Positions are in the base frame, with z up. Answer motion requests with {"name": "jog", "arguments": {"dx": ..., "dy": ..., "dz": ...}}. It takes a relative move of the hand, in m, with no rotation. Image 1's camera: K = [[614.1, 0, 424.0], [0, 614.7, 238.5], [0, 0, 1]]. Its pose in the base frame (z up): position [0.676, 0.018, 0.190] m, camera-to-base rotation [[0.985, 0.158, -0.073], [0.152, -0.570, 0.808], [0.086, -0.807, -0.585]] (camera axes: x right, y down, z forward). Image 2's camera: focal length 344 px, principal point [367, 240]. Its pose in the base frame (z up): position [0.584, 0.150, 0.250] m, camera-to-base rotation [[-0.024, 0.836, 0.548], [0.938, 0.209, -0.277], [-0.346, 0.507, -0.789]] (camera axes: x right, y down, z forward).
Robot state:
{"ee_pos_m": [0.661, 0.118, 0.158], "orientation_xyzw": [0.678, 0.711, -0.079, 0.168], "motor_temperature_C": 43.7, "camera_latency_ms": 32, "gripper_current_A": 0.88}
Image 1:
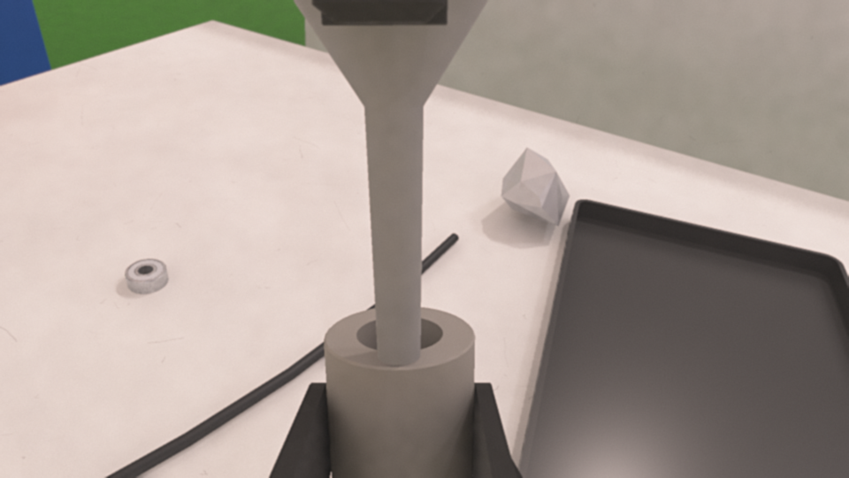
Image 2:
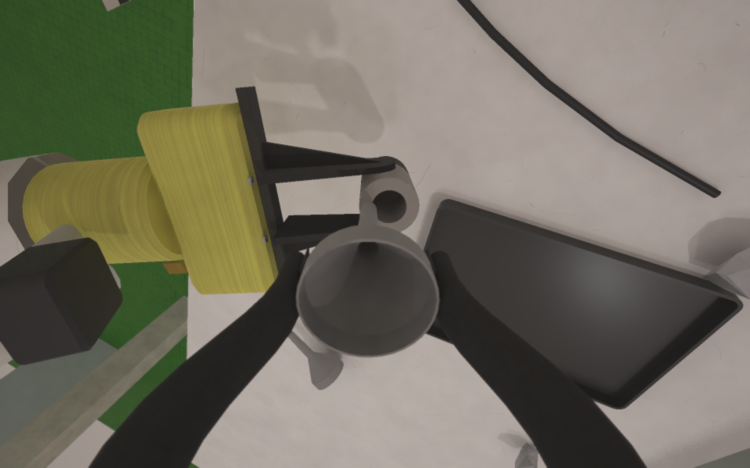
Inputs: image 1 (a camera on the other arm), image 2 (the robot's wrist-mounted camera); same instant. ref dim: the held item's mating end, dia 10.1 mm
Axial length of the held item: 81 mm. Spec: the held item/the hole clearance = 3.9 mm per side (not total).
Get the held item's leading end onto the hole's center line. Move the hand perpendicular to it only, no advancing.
{"name": "jog", "arguments": {"dx": -0.001, "dy": 0.010, "dz": -0.004}}

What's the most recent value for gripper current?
0.88 A
